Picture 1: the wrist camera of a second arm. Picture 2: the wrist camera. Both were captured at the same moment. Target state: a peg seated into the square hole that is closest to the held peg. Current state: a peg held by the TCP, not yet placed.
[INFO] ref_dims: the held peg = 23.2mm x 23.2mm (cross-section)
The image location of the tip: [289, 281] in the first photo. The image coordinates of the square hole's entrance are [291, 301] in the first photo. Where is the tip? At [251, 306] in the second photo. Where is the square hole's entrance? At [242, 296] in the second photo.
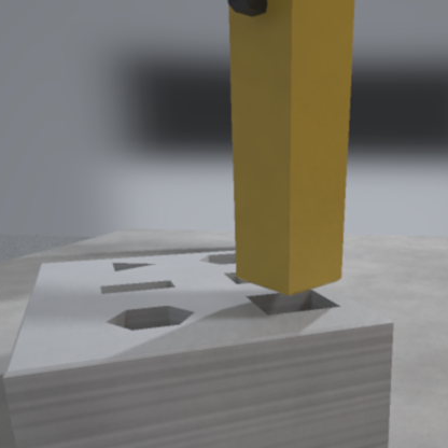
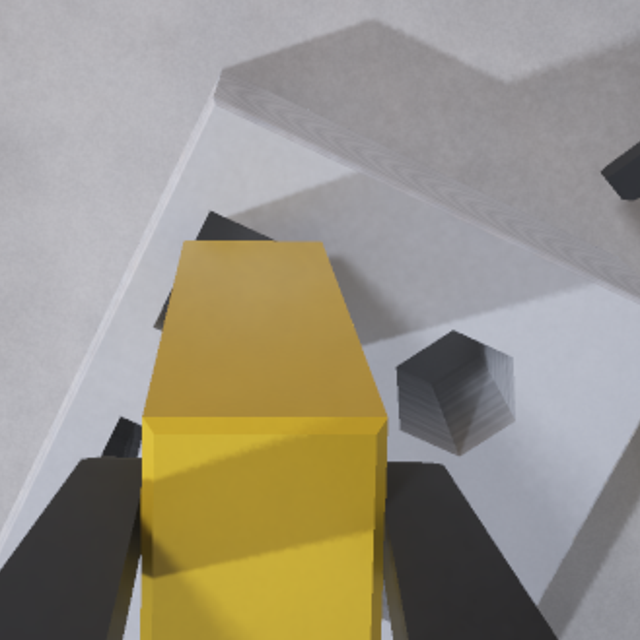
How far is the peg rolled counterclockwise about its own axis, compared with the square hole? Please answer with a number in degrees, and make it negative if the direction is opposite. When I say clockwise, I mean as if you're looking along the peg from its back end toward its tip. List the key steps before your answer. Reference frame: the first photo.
Across its tip, its midline runs from [264, 287] to [311, 275]
Matched to the square hole, that would run from [257, 283] to [319, 278]
So it's rolled about 24° counterclockwise
So: 24
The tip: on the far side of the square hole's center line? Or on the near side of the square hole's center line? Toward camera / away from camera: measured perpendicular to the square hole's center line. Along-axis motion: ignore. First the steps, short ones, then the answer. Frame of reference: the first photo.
The first photo: tip at [289, 281], square hole at [291, 301]
The second photo: tip at [251, 306], square hole at [242, 296]
Let g be the gap along the axis, d the offset away from the first photo's camera, and s the offset to the right in the first photo
s ≈ -0.7 mm
In the first photo it looks 6.3 mm out along the axis: 0.96 g + 0.26 d = 6.3
In the second photo it looks 1.7 mm across the axis (right is positive): -0.68 d - 0.74 s = 1.7
Solving: g = 7.0 mm, d = -1.7 mm
So: near side
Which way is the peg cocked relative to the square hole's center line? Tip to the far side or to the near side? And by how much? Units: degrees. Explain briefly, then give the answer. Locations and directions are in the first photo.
If it were straight, the peg would be seen about 77° from end-on
It's seen about 73° from end-on
Its back end leans 77 - 73 = 4° to the near side, so its tip points to the far side
So: far side, 4°
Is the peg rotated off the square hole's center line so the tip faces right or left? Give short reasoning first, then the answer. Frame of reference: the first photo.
Tip at [289, 281]
50 mm back along its center line: [291, 108]
If it were straight, that would be at [285, 109]
The difference has a component of 5.2 px right
At about 3.57 px/mm, that's 5.2 / 3.57 = 1.5 mm
Its back end leans asin(1.5 / 50) = 2° that way, so its tip points left
So: left
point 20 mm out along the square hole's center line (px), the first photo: [290, 238]
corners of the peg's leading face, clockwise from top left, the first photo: [241, 280], [289, 268], [336, 281], [289, 295]
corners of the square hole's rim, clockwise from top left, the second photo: [209, 210], [331, 266], [273, 381], [152, 327]
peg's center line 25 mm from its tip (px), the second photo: [254, 351]
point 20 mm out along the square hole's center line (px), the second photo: [239, 337]
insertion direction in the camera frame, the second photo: [-0.03, -0.16, 0.99]
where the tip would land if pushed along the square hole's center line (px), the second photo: [252, 292]
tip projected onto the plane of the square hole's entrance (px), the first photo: [289, 302]
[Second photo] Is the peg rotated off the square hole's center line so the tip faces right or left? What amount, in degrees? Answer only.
left, 1°
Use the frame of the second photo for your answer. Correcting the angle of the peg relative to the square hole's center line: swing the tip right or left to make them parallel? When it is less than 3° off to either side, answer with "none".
none
